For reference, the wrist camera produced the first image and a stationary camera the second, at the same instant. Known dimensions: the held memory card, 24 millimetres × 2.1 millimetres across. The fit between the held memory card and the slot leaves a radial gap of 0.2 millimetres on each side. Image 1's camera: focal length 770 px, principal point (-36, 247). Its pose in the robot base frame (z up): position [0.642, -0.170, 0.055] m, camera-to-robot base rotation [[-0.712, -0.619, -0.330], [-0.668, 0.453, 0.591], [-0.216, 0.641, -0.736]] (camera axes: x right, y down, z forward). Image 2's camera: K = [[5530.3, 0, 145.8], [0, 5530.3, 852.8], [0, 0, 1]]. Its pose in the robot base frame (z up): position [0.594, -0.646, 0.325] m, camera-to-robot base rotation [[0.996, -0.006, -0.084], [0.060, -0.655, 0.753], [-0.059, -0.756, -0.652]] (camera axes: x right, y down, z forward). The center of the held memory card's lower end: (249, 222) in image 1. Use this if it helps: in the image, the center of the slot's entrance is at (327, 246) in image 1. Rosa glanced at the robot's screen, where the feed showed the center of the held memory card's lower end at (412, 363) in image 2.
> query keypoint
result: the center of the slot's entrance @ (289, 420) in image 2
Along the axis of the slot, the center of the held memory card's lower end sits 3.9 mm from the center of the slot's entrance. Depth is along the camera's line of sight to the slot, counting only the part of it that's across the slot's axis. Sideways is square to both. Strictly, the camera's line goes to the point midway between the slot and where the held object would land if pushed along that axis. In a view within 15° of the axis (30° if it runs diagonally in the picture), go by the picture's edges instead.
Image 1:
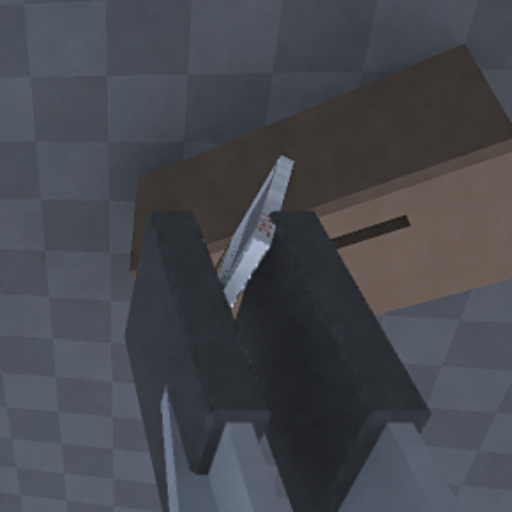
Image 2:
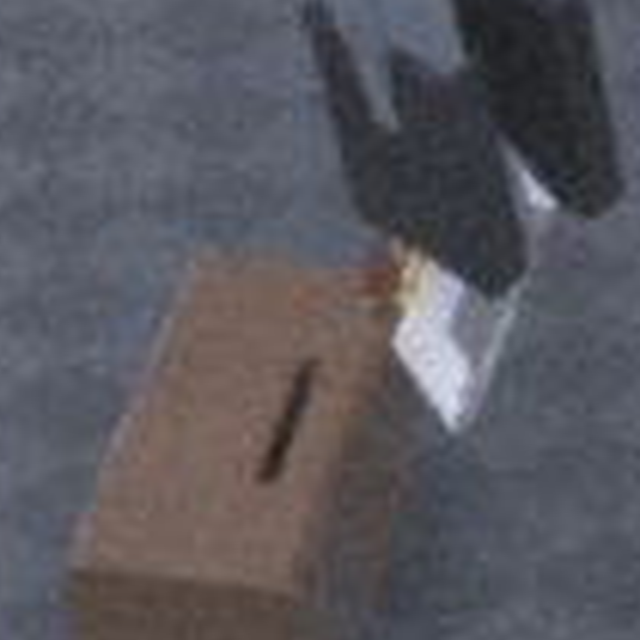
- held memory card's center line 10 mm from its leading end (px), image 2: (438, 295)
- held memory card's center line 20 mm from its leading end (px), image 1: (229, 276)
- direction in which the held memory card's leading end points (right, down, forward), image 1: [0.43, -0.40, 0.81]
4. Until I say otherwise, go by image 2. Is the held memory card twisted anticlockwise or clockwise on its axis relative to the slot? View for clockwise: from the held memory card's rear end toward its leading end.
anticlockwise
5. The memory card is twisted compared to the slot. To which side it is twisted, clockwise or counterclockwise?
Counterclockwise
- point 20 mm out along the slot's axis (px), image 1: (346, 334)
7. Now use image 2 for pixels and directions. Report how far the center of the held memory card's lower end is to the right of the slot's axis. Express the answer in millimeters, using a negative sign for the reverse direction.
14.4
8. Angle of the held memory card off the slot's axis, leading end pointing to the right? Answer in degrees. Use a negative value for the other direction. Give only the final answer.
-19
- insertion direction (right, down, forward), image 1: [0.22, -0.64, 0.74]
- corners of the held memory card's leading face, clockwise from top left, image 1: (280, 154), (294, 160), (220, 283), (208, 277)
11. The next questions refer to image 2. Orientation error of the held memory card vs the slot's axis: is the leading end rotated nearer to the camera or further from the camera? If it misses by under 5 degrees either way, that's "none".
none
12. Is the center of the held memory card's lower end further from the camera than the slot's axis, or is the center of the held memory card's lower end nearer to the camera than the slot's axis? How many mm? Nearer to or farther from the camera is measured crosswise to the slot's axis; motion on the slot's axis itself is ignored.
further, 4.6 mm
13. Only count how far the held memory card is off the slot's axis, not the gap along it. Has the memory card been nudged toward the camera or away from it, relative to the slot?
Away from it
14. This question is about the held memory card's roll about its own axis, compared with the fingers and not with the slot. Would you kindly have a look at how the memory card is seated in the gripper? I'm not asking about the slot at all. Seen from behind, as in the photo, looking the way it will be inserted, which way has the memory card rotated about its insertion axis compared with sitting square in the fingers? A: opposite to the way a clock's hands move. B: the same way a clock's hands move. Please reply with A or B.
B
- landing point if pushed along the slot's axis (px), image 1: (247, 207)
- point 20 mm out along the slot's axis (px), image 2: (281, 276)
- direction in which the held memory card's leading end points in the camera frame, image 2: [-0.27, 0.71, 0.65]
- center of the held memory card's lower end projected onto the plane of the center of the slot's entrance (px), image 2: (413, 390)
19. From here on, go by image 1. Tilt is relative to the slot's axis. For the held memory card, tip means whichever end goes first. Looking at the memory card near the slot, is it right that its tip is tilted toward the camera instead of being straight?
No
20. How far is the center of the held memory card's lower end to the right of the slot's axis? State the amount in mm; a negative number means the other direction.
-11.1
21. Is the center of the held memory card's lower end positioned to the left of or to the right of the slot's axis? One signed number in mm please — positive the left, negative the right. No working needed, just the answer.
11.1
